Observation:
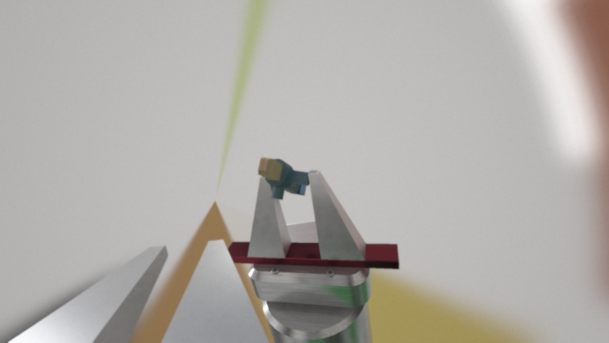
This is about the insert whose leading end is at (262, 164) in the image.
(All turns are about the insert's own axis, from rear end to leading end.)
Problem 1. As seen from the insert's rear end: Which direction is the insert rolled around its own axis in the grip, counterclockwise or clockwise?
Counterclockwise
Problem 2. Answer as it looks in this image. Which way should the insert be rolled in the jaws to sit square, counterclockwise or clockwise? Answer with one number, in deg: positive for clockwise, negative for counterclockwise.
-10.9
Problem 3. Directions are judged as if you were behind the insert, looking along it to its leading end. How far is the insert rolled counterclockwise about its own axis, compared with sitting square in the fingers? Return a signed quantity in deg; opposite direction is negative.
10.9
